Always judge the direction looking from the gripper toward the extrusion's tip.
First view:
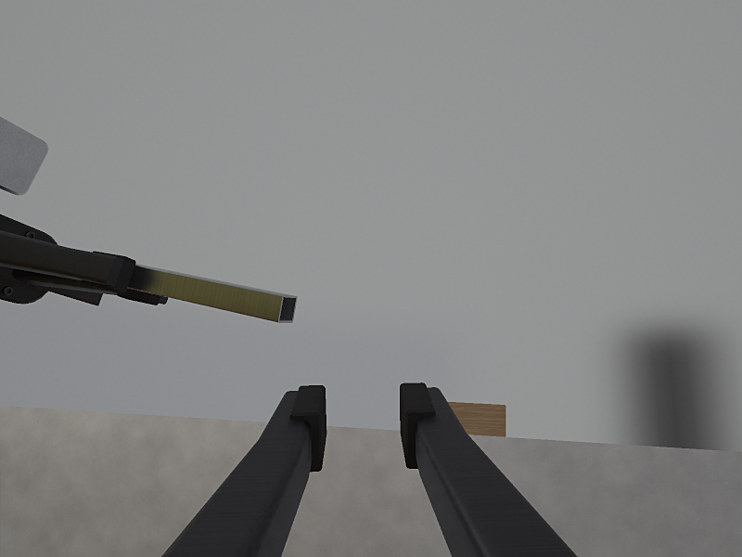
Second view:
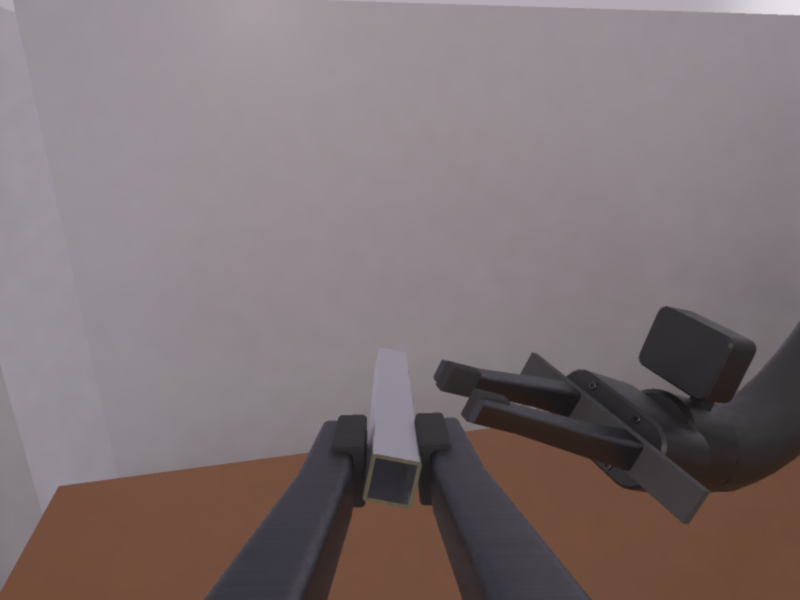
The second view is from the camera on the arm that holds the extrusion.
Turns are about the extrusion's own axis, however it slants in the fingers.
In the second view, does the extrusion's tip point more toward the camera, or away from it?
away

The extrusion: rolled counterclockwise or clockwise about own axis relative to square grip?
clockwise

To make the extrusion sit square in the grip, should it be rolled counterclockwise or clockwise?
counterclockwise
